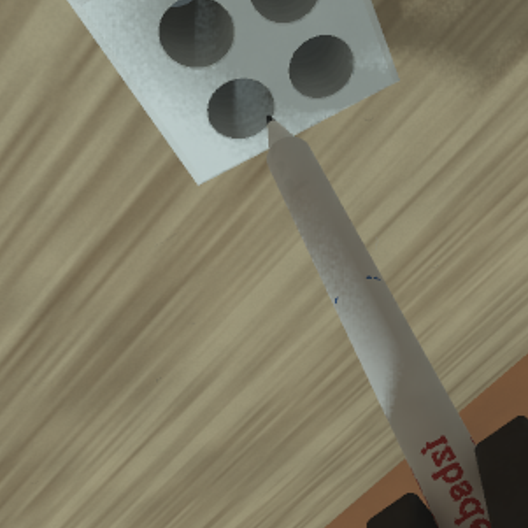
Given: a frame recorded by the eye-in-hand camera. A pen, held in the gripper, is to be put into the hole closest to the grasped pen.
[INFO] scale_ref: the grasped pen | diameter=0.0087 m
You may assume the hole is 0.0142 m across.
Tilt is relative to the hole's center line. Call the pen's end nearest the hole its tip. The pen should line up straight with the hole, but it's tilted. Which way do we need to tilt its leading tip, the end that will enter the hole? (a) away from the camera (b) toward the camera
b
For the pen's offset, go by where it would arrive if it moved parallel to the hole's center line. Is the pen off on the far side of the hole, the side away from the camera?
No
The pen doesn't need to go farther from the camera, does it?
Yes, it does.
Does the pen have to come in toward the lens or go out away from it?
out
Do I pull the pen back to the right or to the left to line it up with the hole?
left
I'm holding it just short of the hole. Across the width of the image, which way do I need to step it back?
To the left.
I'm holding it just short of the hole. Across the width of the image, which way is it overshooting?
To the right.
